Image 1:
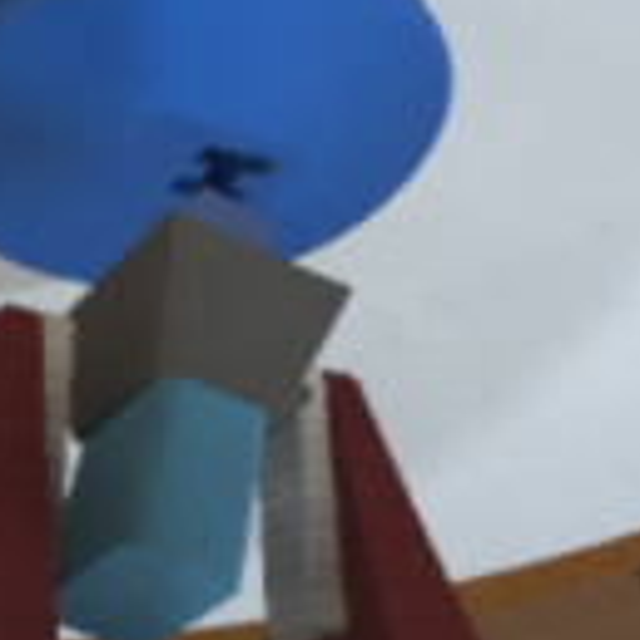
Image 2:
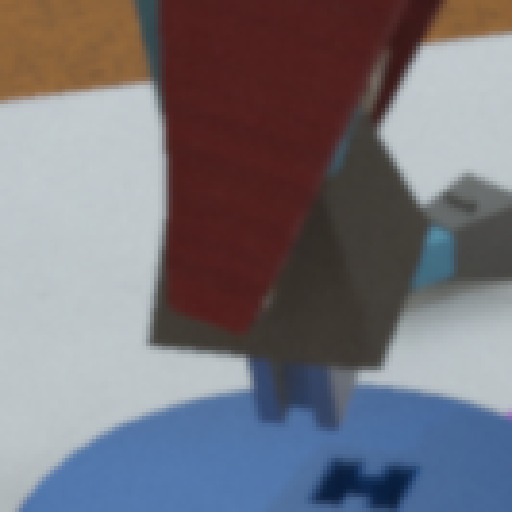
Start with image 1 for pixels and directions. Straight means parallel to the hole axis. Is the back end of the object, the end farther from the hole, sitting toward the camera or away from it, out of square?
Toward the camera
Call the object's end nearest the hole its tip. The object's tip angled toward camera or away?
away
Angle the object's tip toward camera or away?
toward
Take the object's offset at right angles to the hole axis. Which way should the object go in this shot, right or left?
It should go right.
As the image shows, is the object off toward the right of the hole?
No
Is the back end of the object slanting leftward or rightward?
It slants leftward.
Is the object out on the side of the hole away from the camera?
No
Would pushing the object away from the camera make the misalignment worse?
No
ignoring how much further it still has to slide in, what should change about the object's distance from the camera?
make it farther
